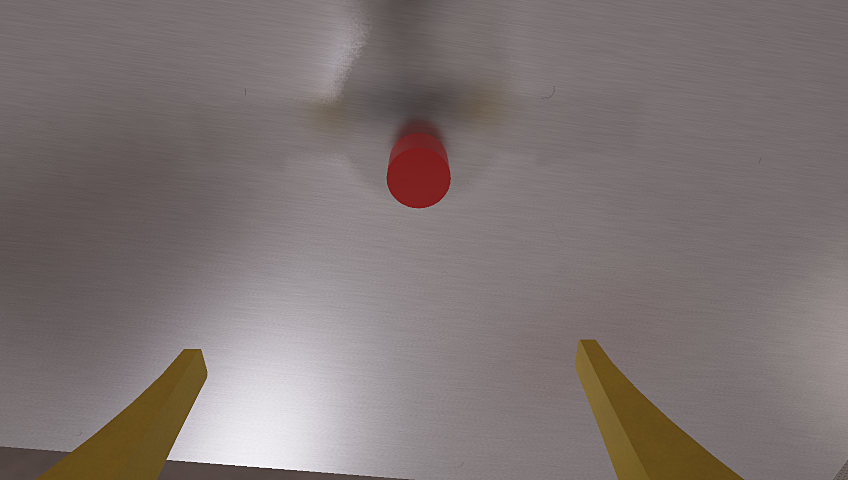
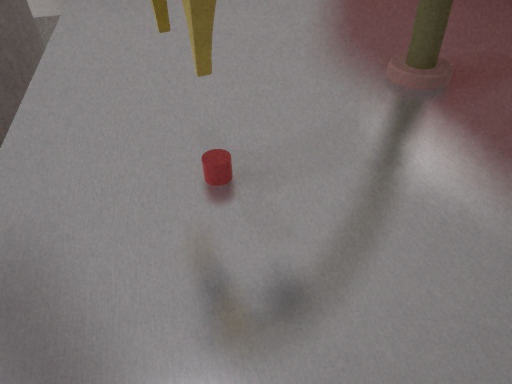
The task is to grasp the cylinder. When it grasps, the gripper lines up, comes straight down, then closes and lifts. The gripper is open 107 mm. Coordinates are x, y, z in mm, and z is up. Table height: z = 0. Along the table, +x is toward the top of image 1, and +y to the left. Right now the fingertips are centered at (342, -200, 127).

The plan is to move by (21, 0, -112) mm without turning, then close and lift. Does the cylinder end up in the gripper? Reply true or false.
true

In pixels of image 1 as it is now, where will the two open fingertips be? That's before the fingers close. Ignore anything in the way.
(284, 164) and (515, 159)

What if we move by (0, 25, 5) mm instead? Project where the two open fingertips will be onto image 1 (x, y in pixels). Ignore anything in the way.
(105, 374) and (490, 365)

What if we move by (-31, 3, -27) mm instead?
(241, 377) and (537, 369)

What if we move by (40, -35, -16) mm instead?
(322, 208) and (703, 199)

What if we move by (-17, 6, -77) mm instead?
(262, 274) and (507, 268)
